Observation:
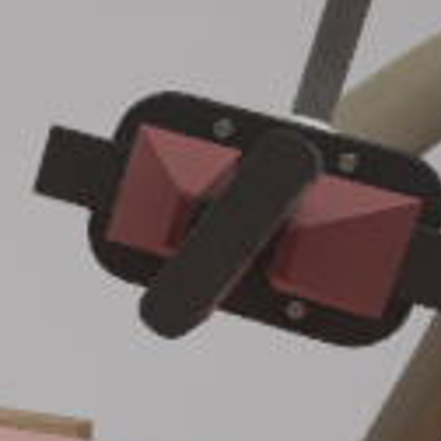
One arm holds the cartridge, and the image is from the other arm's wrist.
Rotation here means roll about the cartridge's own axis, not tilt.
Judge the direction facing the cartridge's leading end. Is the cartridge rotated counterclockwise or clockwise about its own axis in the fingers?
clockwise

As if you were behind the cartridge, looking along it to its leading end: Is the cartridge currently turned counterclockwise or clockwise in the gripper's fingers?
counterclockwise

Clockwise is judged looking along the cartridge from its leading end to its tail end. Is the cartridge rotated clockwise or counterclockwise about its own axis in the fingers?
clockwise
